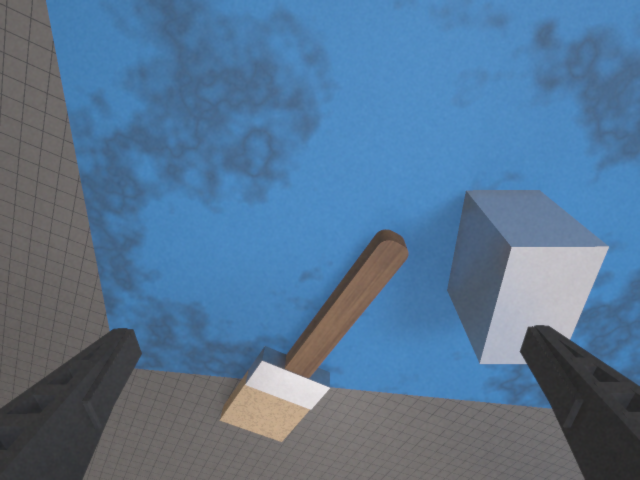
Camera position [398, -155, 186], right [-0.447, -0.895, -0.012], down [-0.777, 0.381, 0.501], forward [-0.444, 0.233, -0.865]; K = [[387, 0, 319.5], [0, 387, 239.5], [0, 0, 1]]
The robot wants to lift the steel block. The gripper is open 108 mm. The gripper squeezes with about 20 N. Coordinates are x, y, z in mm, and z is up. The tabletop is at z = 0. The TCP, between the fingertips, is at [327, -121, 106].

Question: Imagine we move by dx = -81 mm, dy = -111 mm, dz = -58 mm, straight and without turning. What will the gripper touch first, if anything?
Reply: The steel block
